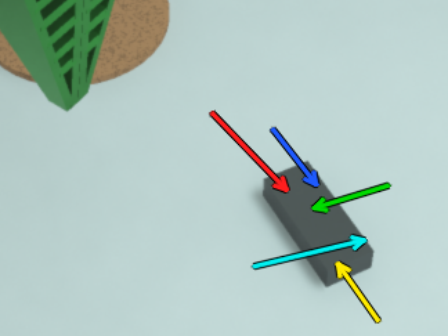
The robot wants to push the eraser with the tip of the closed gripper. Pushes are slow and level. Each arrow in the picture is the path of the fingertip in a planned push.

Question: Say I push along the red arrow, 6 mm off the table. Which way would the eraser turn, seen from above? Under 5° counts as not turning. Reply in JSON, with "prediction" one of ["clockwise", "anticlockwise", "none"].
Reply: {"prediction": "none"}
